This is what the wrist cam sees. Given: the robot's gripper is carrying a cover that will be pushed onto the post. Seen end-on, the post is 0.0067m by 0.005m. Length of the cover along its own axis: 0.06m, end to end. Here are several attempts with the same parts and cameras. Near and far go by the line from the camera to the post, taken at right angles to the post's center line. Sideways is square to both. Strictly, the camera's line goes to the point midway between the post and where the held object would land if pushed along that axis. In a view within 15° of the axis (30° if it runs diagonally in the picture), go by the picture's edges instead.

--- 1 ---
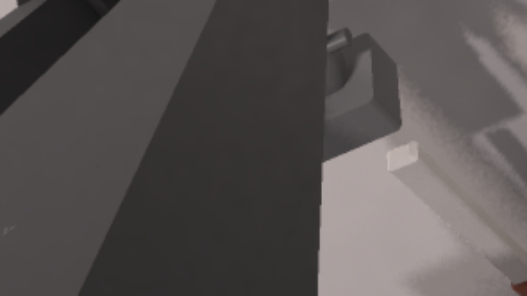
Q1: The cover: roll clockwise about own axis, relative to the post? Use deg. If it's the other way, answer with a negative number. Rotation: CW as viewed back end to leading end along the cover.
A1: 0
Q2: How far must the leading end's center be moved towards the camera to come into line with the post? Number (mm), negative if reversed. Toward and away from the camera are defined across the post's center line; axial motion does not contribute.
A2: 0.0
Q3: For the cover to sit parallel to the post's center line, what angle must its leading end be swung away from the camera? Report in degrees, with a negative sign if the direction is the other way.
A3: 0
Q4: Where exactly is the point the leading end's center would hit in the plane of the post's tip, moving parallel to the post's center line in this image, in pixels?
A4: [399, 152]

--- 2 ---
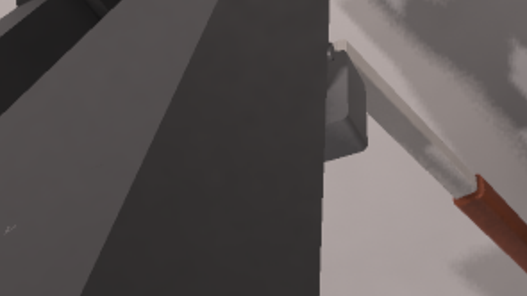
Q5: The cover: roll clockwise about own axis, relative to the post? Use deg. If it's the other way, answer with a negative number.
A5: 0
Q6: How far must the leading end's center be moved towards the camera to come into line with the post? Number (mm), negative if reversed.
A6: -17.1
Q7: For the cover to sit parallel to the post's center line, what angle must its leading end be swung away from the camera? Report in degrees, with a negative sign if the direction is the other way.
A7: -5
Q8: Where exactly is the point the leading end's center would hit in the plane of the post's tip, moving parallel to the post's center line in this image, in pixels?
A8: [326, 133]

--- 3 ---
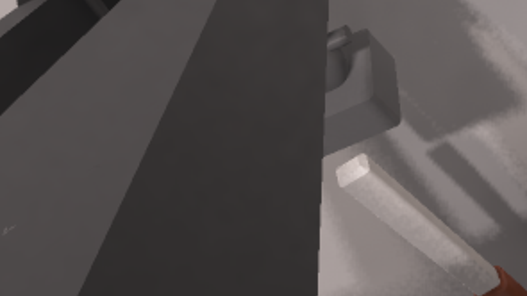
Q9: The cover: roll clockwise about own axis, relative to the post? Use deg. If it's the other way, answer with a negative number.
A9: 11
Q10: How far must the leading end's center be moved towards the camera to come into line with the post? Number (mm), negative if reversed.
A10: -0.8
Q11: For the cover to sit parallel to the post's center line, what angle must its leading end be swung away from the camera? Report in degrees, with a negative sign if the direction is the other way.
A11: -1
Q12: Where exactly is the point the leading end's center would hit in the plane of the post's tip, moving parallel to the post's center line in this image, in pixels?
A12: [383, 133]

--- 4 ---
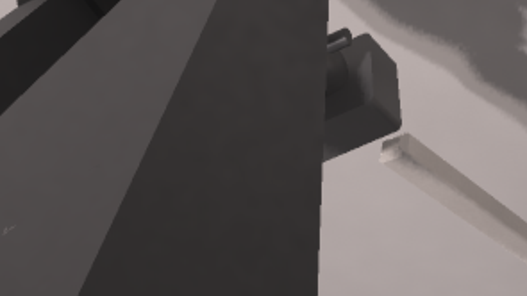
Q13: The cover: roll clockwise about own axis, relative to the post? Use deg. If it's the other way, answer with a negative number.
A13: -10
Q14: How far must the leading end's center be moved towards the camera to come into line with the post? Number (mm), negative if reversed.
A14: 1.0
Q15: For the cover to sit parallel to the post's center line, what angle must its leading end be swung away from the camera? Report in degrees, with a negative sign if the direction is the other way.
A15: -7
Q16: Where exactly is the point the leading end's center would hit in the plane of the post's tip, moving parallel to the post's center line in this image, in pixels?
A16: [391, 138]

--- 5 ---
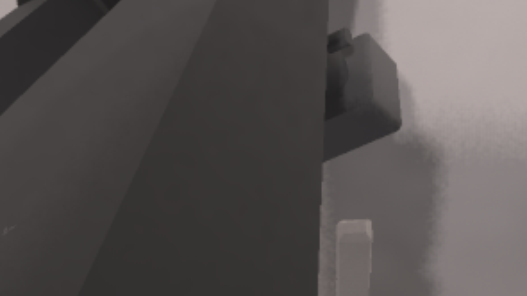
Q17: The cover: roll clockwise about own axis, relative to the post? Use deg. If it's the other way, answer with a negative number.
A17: 0
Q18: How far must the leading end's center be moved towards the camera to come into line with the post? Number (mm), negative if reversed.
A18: 7.8
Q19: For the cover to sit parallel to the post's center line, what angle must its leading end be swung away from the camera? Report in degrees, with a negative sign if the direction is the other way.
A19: -3
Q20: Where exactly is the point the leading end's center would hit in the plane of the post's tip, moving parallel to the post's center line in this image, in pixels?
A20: [354, 193]

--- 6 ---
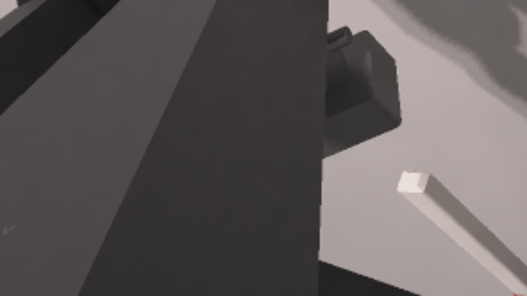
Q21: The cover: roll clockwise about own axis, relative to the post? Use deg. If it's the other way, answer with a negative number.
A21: -26
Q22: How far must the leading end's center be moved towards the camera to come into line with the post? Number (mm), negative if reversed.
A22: -0.9
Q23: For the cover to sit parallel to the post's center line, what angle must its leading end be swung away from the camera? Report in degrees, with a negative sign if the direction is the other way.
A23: -1
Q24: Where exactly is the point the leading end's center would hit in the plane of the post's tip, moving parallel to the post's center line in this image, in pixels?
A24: [421, 170]
